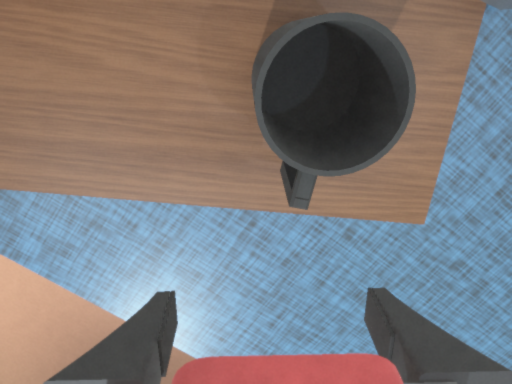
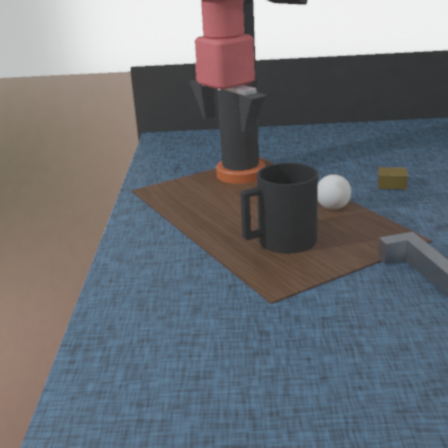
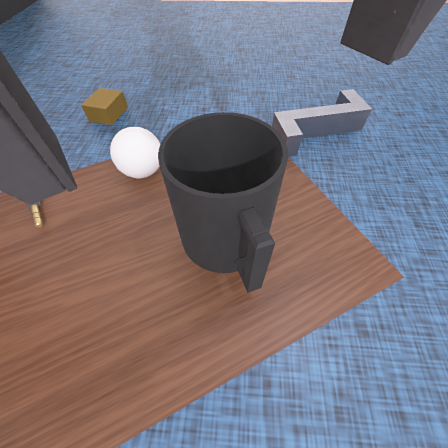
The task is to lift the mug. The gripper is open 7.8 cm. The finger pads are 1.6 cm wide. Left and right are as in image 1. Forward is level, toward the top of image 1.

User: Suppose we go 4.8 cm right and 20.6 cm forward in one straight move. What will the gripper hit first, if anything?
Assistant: Nothing
